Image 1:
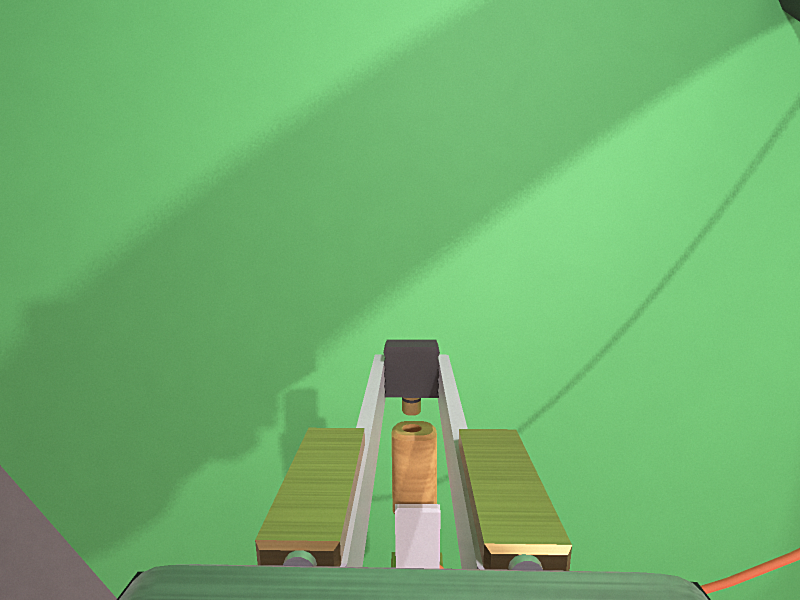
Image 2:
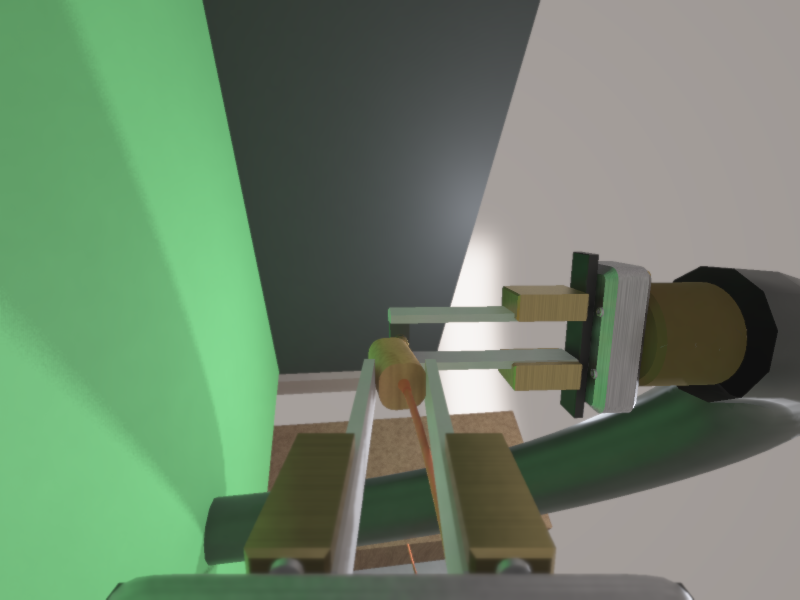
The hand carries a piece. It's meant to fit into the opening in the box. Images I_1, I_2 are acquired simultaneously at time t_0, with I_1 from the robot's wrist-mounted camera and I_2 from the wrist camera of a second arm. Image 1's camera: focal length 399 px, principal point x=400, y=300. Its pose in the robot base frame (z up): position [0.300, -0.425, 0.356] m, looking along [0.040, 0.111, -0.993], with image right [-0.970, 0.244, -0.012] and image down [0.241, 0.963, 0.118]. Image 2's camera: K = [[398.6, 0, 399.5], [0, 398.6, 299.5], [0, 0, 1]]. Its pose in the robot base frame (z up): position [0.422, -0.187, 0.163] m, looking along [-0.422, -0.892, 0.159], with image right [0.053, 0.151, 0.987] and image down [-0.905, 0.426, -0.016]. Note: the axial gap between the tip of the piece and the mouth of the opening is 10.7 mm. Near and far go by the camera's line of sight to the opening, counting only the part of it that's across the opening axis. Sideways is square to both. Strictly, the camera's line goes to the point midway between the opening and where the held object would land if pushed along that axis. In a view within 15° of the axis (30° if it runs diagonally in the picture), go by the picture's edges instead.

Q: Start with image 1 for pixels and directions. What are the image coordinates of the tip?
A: x=411, y=411
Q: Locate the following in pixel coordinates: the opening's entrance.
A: x=411, y=428
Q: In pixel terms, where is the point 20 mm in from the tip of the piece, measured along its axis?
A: x=411, y=366
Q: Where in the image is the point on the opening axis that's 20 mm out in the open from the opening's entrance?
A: x=411, y=383
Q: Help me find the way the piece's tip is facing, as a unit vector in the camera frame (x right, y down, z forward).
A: [0.01, 0.98, 0.21]
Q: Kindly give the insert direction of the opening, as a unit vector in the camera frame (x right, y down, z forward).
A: [0.01, 1.00, 0.08]
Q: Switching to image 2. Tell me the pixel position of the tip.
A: x=400, y=346
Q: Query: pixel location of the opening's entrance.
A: x=388, y=354
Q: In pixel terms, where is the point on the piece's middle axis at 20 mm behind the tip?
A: x=398, y=335
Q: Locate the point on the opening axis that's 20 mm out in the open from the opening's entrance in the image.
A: x=382, y=342
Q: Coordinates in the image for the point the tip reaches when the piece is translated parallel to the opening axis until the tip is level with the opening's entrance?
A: x=405, y=353
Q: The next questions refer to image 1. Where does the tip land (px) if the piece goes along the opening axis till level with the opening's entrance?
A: x=411, y=436
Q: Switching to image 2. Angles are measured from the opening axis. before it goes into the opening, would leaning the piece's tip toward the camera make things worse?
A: yes
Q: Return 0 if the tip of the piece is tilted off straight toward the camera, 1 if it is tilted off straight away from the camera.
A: 0
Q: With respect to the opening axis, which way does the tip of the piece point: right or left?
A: Left
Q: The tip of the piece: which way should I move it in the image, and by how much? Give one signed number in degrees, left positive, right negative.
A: -7°
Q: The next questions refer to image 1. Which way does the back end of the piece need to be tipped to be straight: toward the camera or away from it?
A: The back end needs to be tipped away from the camera.
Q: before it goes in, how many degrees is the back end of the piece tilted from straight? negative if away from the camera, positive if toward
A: +8°
